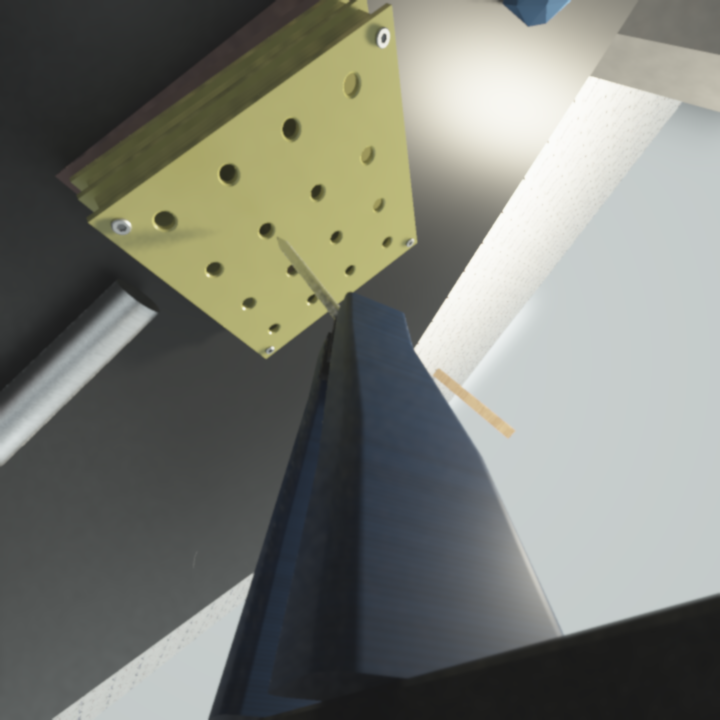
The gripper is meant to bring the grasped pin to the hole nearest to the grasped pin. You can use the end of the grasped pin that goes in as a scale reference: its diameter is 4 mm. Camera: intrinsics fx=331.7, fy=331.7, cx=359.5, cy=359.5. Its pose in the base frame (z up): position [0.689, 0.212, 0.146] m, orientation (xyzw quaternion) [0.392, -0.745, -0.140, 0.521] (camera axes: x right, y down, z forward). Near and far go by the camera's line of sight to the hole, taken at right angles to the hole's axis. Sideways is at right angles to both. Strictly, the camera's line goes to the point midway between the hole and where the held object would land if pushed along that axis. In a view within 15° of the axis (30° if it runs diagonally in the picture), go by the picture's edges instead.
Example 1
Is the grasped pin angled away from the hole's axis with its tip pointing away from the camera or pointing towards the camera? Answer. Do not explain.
away
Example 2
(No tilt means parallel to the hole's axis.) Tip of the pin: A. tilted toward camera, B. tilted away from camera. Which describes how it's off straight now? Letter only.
B
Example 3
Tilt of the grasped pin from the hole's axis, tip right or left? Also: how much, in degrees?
2° right
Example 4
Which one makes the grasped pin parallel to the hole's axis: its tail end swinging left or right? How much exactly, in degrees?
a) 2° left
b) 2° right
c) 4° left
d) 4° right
b
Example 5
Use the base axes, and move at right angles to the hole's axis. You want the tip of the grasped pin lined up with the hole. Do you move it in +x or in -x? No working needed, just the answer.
-x
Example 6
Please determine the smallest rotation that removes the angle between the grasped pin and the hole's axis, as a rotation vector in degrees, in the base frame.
[2, -1, 0]
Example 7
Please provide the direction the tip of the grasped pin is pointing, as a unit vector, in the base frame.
[-0.01, -0.16, -0.99]
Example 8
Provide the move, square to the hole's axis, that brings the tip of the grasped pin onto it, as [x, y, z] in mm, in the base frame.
[-1.6, 1.3, -0.2]
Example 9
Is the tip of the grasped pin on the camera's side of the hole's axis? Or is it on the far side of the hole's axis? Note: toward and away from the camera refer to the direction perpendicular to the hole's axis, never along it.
camera's side
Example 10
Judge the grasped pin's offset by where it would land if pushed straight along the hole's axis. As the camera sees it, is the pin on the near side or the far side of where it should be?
the near side
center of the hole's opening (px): (266, 231)
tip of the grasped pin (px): (277, 236)
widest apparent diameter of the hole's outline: 16 px
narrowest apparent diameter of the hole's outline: 14 px
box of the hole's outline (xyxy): [259, 223, 274, 238]
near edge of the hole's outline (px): (262, 225)
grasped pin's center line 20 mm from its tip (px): (300, 266)
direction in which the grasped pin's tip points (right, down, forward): [-0.54, -0.71, 0.46]
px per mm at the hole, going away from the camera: 2.1
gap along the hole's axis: 7.7 mm
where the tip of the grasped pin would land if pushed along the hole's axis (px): (268, 226)
